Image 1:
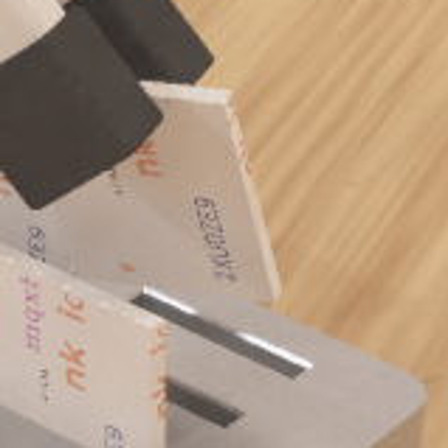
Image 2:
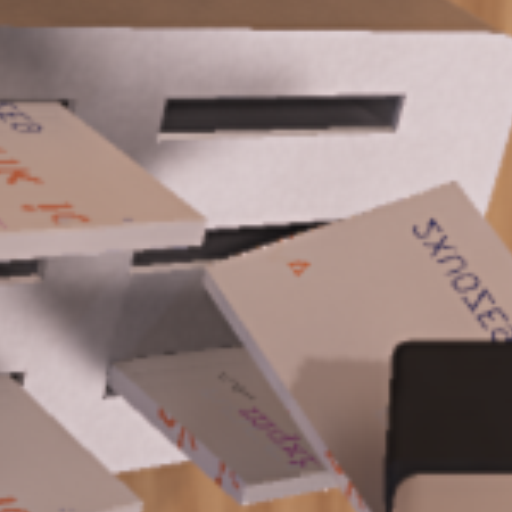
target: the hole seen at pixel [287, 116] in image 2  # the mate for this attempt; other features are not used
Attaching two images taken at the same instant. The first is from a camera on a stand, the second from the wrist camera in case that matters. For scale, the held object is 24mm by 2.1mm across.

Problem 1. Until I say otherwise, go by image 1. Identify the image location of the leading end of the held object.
[178, 284]

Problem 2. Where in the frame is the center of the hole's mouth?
[216, 331]

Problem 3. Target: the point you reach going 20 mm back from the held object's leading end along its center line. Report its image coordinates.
[141, 163]

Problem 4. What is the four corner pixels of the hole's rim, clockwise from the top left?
[127, 299], [143, 288], [308, 365], [292, 376]

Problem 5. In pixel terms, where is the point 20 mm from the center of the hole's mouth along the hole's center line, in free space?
[218, 186]

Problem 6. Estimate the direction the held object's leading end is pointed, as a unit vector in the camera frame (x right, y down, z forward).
[0.08, 0.71, 0.70]

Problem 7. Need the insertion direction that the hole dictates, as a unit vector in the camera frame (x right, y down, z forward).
[-0.08, 0.87, 0.48]

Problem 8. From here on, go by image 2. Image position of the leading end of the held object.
[331, 228]

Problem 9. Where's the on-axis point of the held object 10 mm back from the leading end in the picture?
[394, 316]

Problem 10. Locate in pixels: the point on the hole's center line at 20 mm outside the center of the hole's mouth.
[438, 221]

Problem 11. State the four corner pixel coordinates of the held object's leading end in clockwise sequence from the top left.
[204, 265], [454, 178], [450, 195], [201, 282]

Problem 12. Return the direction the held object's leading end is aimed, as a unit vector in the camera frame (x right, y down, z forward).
[-0.54, -0.75, 0.38]

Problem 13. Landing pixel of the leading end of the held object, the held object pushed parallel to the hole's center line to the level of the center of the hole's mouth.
[265, 180]

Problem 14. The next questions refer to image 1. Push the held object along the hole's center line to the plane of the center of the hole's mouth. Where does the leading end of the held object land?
[178, 351]

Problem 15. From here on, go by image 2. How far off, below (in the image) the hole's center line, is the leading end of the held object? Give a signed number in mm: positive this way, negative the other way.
5.5

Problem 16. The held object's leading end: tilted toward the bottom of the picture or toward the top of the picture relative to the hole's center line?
Up

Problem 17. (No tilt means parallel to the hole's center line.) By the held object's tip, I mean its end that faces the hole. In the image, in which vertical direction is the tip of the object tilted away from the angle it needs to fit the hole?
Up

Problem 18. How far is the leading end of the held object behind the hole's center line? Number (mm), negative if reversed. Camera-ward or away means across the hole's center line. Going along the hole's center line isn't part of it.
2.2

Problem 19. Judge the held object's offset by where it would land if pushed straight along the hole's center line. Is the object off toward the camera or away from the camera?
away from the camera

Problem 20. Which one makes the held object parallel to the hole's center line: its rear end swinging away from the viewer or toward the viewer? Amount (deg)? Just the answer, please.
Toward, 10°

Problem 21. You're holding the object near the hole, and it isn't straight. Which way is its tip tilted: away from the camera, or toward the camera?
toward

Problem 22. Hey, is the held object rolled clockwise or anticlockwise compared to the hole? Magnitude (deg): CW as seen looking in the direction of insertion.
Anticlockwise, 19°

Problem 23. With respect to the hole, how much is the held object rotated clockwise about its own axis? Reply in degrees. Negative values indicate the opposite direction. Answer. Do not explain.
-19

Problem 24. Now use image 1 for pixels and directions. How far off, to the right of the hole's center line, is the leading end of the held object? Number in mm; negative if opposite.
-4.3
